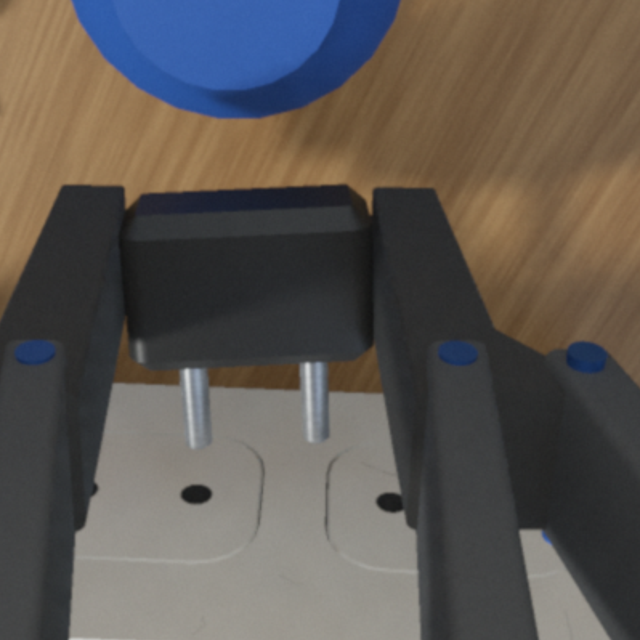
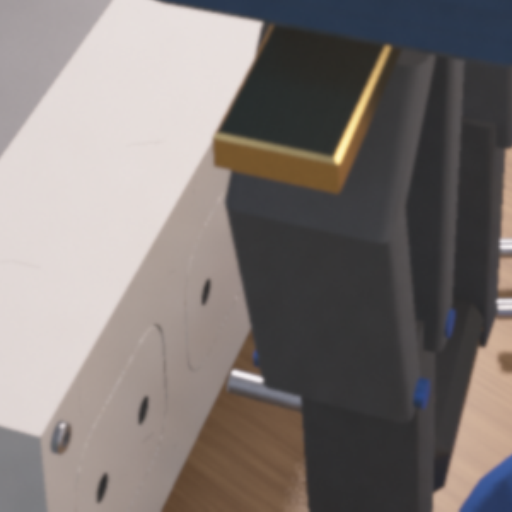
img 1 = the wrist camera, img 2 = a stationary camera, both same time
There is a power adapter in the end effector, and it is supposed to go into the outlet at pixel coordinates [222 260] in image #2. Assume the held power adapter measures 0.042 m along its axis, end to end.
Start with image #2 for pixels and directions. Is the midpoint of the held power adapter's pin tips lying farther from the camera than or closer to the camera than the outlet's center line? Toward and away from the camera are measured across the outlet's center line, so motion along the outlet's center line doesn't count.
Closer
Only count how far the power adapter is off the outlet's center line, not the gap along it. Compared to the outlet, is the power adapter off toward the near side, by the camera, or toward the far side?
Toward the near side, 14 mm.
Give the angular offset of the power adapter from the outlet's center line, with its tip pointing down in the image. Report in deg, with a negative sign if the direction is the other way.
-1
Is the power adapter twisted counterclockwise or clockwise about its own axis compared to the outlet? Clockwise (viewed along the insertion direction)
Counterclockwise
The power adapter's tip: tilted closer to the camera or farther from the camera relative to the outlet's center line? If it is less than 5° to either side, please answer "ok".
Closer
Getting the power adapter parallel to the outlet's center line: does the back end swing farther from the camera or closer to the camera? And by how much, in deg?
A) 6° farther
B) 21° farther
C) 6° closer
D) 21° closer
C
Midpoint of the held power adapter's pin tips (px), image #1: (257, 441)
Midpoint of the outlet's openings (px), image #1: (139, 491)
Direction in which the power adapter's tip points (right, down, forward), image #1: [0.04, 0.94, 0.34]
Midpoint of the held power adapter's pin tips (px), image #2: (243, 341)
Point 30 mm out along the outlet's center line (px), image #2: (370, 295)
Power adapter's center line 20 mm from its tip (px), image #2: (348, 370)
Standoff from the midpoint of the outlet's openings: 11 mm
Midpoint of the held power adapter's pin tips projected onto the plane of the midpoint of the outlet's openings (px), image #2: (187, 327)
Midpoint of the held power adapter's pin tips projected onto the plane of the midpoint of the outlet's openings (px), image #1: (257, 496)
